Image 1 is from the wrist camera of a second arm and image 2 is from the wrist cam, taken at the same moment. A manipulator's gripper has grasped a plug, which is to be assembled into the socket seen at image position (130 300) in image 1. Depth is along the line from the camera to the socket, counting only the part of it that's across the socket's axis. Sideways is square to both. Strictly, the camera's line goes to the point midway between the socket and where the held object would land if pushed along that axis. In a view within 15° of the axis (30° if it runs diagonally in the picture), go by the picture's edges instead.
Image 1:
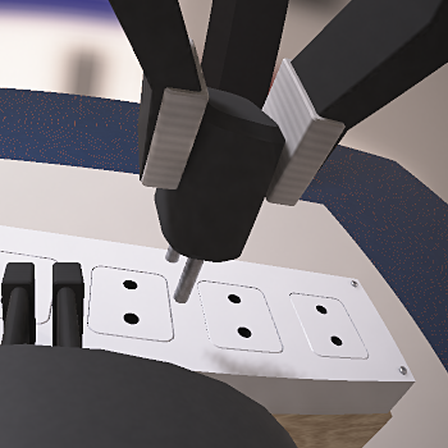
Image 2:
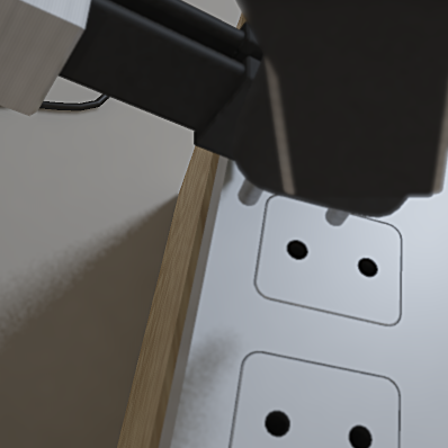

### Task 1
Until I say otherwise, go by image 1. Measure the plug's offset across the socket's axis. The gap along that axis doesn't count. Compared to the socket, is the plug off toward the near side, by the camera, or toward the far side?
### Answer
Toward the near side, 16.4 mm.
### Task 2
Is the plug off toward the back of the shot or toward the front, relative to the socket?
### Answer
Toward the front
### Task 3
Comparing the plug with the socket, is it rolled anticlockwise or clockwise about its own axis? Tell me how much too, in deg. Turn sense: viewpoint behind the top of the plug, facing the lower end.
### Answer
2° anticlockwise
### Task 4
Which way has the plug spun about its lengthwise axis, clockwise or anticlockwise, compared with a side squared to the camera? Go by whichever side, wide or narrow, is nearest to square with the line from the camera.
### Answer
anticlockwise
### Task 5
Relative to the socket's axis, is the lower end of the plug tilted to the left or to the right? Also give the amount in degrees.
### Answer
2° left
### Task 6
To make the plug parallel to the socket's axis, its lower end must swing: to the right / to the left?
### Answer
right
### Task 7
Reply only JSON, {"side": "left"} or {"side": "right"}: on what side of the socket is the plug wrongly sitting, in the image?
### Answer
{"side": "right"}
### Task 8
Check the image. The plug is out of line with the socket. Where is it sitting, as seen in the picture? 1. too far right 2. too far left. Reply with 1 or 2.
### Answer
1
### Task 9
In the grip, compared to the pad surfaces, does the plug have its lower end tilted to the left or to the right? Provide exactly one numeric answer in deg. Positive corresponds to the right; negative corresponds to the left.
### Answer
-4
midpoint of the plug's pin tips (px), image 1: (175, 278)
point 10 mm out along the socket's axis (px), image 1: (136, 279)
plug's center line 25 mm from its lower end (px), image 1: (201, 206)
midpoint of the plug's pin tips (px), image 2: (291, 208)
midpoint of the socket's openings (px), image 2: (333, 258)
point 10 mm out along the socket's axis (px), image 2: (347, 239)
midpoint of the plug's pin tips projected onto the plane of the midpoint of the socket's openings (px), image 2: (257, 267)
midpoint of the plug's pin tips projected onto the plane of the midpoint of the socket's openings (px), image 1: (153, 340)
